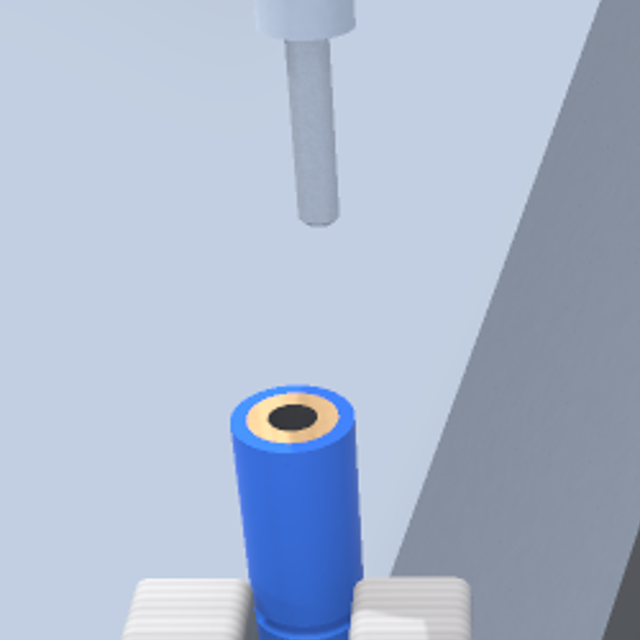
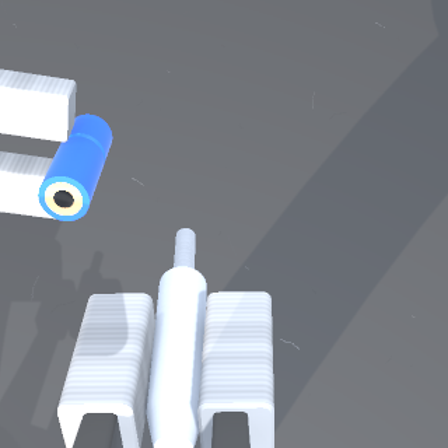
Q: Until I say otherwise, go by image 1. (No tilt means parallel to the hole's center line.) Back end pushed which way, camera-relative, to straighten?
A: Toward the camera.
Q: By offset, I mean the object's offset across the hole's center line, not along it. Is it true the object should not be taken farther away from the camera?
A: Yes
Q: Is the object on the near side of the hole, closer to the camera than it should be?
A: No
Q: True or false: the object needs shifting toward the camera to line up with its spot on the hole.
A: True
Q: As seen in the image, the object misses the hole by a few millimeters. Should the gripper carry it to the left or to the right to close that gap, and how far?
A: To the left, 3.7 mm
